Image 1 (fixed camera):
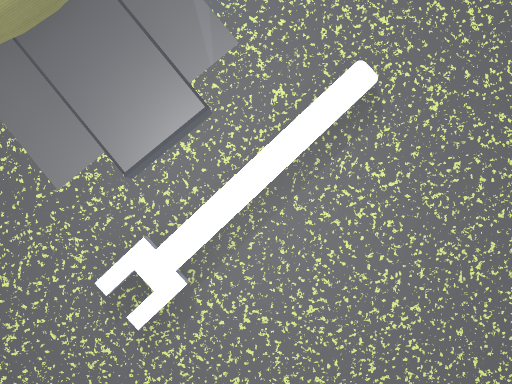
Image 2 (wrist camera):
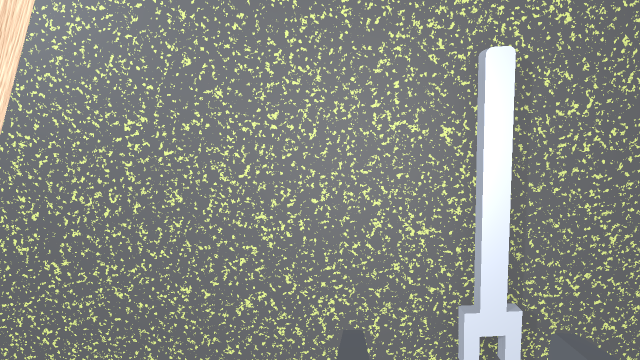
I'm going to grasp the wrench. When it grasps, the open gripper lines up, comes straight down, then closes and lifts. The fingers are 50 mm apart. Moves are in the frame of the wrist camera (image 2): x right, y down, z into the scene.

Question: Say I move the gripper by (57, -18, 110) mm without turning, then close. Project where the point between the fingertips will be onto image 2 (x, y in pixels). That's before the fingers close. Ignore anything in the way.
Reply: (483, 229)

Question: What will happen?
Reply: It's held firmly, and lifts cleanly.
